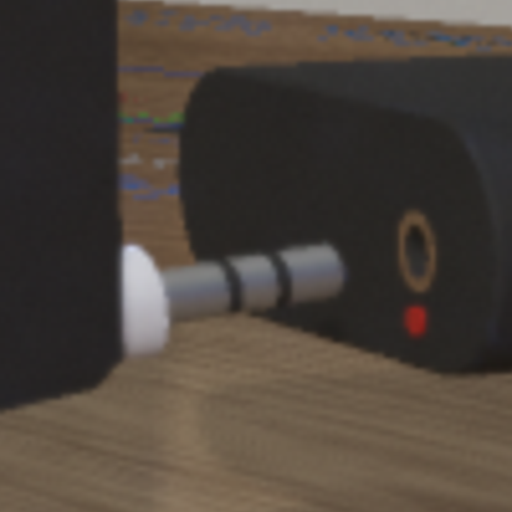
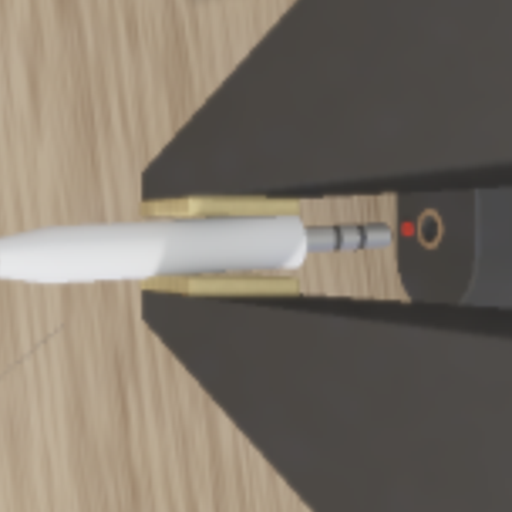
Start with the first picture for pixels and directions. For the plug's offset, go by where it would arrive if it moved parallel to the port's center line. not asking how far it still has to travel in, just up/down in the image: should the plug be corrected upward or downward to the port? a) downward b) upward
b
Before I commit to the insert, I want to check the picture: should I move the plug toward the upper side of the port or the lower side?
Move it toward the upper side in the picture.
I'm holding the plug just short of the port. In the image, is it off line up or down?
down
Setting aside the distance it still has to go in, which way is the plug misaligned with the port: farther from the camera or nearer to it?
Nearer
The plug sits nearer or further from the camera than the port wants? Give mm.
Nearer, 0.8 mm.
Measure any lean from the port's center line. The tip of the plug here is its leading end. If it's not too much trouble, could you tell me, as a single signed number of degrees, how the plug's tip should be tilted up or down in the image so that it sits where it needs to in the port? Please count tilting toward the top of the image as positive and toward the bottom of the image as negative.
-5°
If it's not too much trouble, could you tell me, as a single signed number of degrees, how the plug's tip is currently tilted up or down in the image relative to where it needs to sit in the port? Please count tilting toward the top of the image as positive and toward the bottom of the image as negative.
+5°
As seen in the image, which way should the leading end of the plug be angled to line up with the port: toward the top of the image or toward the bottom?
bottom
